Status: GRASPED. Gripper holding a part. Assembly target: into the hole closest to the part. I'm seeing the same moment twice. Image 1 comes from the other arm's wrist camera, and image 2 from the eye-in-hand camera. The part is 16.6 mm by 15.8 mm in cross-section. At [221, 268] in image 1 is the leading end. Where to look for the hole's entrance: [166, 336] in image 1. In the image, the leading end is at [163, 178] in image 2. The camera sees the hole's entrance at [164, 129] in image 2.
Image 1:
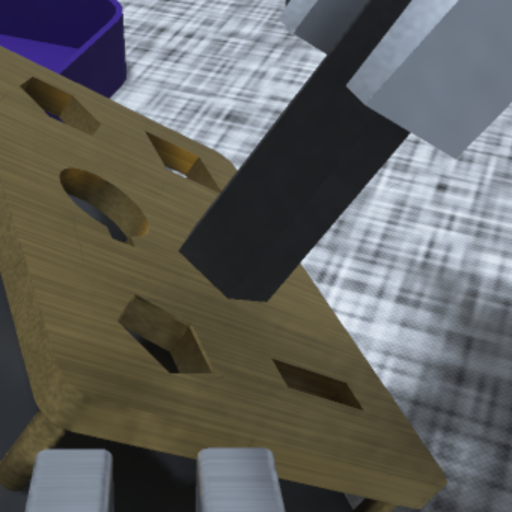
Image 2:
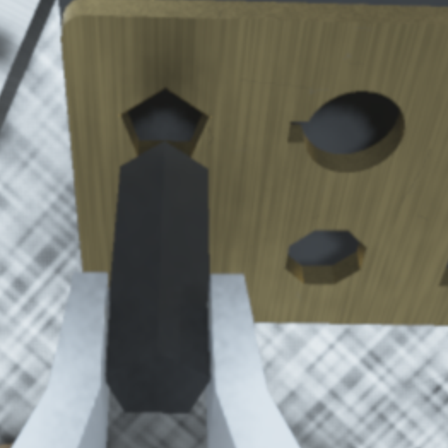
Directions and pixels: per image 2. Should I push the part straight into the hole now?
Yes. It's lined up and straight, so push it straight in.
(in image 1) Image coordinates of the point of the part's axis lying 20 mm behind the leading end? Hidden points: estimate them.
[302, 168]
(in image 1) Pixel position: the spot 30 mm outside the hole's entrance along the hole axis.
[279, 192]
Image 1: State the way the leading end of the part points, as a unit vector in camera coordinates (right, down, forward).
[-0.56, 0.74, 0.38]
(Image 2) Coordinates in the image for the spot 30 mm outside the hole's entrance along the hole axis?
[163, 232]
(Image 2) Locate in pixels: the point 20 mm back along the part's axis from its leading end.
[161, 253]
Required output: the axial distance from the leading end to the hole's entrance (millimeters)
15.0
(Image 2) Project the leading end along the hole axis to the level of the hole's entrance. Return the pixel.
[164, 130]
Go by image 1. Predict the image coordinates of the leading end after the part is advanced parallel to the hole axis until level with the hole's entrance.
[167, 336]
